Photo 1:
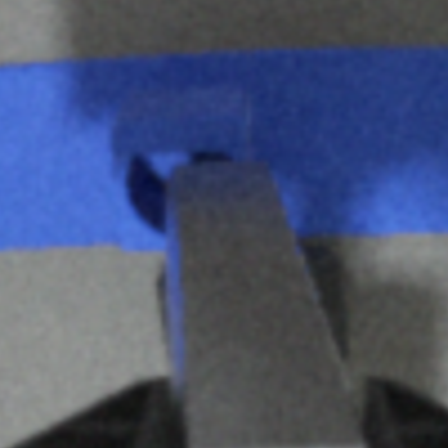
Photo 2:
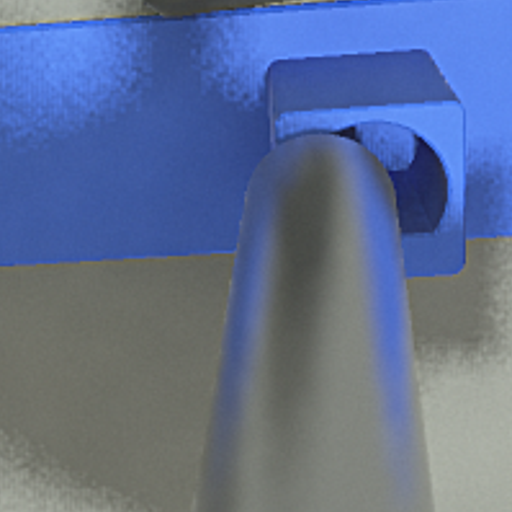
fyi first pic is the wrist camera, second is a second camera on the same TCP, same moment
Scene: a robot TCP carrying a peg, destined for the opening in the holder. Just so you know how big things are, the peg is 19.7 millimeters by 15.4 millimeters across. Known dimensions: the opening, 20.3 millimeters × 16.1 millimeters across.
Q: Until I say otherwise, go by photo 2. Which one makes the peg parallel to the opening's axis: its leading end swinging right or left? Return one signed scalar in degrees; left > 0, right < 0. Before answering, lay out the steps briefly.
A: Leading end at (319, 202)
50 mm back along its center line: (315, 398)
If it were straight, that would be at (361, 391)
The difference has a component of 46.3 px left
At about 10.53 px/mm, that's 46.3 / 10.53 = 4.4 mm
Its rear end leans asin(4.4 / 50) = 5° that way, so its leading end points right
So: 5
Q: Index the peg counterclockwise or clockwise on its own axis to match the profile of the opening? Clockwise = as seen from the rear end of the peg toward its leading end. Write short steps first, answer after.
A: Across its leading end, its midline runs from (252, 201) to (388, 202)
Matched to the opening, that would run from (252, 204) to (388, 199)
So it's rolled about 2° clockwise
So: counterclockwise
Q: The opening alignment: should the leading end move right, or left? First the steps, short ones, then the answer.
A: Leading end at (319, 202), opening at (372, 196)
Gap along the axis ≈ 2.6 mm
Pushed straight in, it lands at (318, 195)
Its miss has a component of 51.4 px left
Scale that way ≈ 7.54 px/mm
Offset = 51.4 / 7.54 = 6.8 mm
So: right
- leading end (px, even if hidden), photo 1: (220, 191)
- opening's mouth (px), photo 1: (181, 185)
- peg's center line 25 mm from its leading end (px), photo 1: (228, 232)
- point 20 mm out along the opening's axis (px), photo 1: (172, 218)
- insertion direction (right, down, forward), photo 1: [0.00, -0.45, 0.89]
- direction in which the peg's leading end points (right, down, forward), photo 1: [-0.09, -0.43, 0.90]
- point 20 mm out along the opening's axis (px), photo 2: (391, 256)
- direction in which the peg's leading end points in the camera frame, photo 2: [0.15, -0.38, 0.91]
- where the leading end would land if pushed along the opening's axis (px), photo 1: (220, 187)
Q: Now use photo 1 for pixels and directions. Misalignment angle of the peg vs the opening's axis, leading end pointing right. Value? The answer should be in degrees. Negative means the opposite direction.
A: -5
